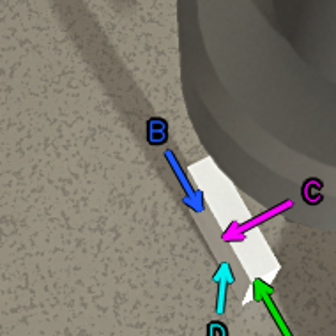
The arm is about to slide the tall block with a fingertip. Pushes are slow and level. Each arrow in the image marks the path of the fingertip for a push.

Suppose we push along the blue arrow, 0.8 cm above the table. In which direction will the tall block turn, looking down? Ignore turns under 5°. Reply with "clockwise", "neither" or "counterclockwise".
neither
